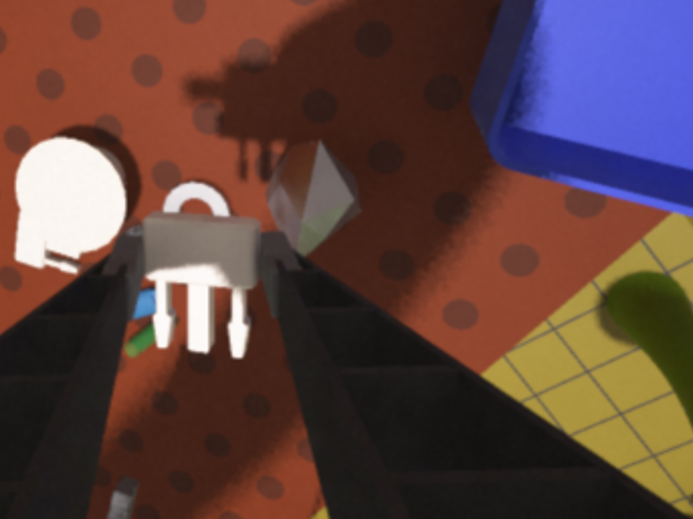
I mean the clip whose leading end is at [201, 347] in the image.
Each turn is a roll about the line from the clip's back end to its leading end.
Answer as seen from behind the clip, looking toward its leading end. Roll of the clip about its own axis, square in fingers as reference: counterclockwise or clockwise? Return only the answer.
Clockwise
